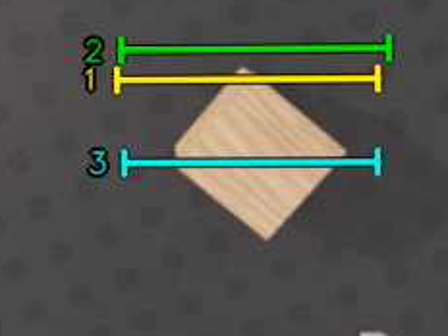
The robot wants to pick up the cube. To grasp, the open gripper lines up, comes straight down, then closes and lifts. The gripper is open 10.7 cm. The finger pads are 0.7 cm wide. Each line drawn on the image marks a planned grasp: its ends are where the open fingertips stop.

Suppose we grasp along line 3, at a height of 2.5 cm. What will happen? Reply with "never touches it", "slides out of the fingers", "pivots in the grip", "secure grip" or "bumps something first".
secure grip
